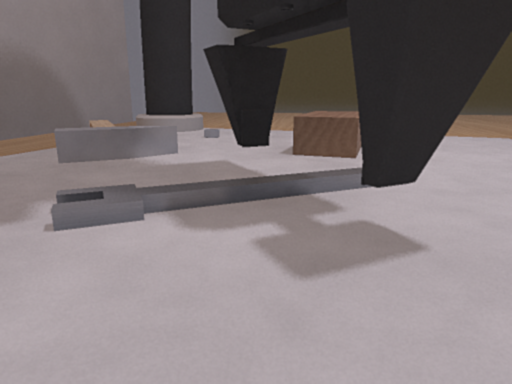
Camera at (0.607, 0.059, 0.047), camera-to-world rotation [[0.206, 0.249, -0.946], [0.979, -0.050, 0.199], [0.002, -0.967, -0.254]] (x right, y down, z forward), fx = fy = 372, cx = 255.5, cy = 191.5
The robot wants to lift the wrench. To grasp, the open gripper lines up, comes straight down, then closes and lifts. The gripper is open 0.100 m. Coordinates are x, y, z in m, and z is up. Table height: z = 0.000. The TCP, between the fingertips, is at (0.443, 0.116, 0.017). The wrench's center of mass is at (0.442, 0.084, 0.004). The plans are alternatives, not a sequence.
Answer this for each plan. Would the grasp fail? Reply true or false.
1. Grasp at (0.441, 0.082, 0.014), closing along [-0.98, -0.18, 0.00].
true
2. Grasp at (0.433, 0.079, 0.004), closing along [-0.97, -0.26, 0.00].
false
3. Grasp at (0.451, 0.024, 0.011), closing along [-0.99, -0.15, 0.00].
true
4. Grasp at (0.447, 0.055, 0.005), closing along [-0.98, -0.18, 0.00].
false
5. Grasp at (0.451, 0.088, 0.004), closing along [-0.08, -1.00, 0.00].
true
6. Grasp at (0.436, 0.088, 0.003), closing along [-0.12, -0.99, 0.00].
true
